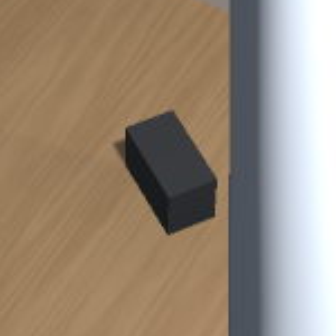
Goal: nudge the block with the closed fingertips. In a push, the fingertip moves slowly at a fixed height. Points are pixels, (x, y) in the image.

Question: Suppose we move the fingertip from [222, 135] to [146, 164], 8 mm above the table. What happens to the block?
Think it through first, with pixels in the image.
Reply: In the image, it goes mostly left.
The center of mass is at [170, 172]. Projected to the push's height, it's at [170, 180].
The push's line passes above the center of mass.
Pushing left, above the center of mass, turns it counterclockwise.
Answer: It slides, and turns counterclockwise by about 55° (seen from above).
